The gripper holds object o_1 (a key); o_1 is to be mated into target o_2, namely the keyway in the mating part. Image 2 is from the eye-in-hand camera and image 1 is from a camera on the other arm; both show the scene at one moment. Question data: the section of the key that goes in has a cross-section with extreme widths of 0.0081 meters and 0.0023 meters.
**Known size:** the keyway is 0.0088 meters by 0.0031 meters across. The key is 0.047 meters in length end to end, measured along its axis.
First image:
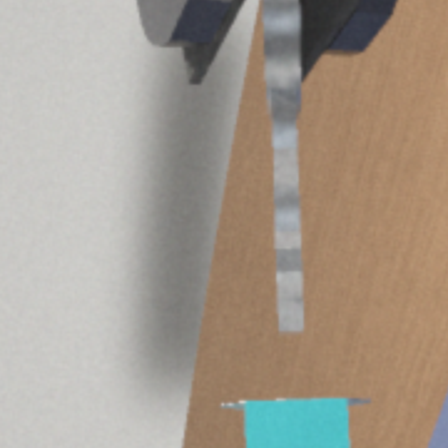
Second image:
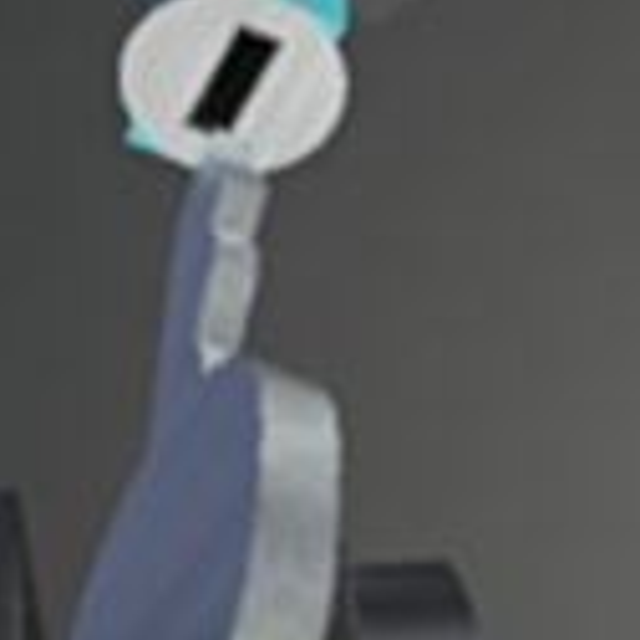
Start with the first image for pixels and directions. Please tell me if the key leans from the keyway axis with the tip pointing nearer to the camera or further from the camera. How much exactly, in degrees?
0 degrees
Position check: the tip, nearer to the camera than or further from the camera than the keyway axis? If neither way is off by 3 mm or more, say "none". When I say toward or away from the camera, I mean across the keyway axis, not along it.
none
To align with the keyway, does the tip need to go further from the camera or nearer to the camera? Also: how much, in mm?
0 mm
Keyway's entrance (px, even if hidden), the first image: (296, 404)
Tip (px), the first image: (291, 332)
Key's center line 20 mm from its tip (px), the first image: (284, 132)
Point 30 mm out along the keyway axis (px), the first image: (286, 103)
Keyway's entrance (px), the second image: (232, 83)
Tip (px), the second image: (227, 151)
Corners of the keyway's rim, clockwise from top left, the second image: (239, 21), (285, 41), (225, 142), (181, 124)
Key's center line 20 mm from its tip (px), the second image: (202, 395)
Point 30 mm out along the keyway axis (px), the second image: (191, 442)
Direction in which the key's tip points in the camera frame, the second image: [0.04, -0.49, 0.87]
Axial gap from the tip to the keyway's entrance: 7 mm
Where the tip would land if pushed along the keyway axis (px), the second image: (235, 84)
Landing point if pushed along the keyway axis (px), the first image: (294, 404)
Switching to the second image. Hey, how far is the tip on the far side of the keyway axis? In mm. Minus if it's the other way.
0
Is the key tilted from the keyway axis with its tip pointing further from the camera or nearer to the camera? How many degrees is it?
0 degrees
